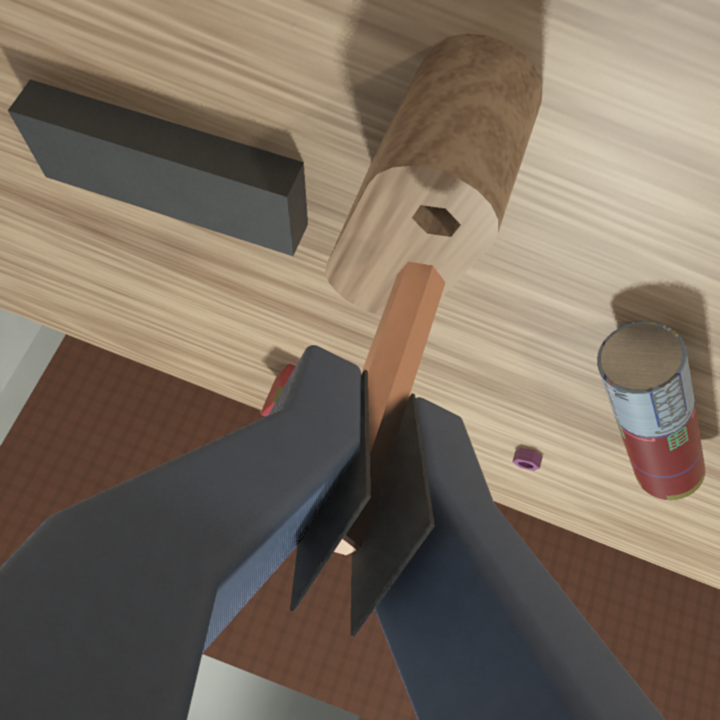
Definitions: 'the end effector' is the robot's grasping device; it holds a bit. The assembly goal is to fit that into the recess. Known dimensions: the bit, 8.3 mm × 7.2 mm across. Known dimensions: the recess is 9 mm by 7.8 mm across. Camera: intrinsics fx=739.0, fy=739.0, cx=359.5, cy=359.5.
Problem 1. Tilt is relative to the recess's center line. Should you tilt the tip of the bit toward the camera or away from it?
toward

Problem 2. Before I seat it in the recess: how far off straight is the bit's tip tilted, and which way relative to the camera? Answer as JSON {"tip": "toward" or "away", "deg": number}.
{"tip": "away", "deg": 8}

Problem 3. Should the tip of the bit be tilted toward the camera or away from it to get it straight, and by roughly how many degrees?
Toward the camera, 8°

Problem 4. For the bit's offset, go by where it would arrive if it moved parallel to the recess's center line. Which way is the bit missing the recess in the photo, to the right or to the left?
It's missing it to the right.

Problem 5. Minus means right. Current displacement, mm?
-1 mm

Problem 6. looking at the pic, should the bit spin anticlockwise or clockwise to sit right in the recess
anticlockwise
